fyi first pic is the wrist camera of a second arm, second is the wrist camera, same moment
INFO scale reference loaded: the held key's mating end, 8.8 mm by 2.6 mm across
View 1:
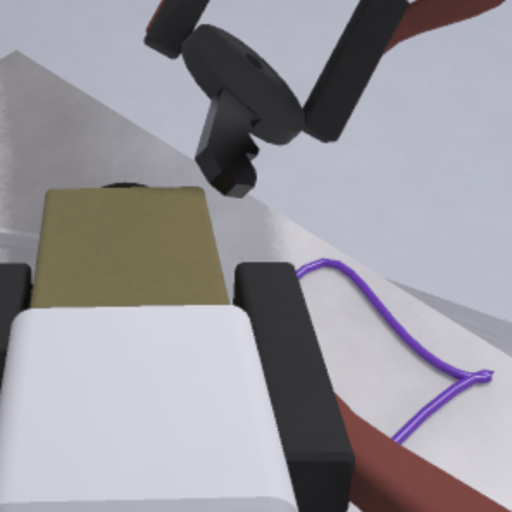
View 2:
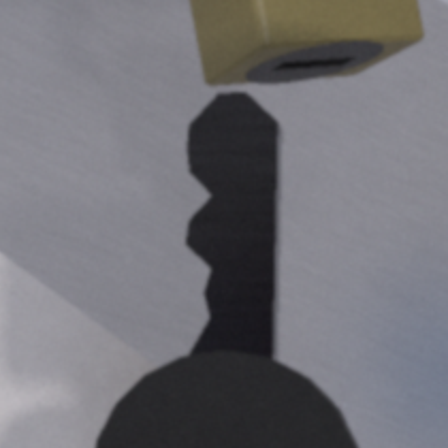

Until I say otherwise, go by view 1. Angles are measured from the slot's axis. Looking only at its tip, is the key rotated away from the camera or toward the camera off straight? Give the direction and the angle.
Toward the camera, 3°
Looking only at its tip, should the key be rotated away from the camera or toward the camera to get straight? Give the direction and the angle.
Away from the camera, 3°
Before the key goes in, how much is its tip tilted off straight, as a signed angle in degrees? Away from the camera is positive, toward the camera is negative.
-3°
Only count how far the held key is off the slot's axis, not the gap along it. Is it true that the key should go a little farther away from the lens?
Yes
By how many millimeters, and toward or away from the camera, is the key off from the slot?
2.8 mm toward the camera.
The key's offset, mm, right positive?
13.5 mm
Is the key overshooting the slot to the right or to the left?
right
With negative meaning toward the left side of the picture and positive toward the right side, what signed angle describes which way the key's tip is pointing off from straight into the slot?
-13°
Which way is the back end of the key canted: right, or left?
It's canted right.
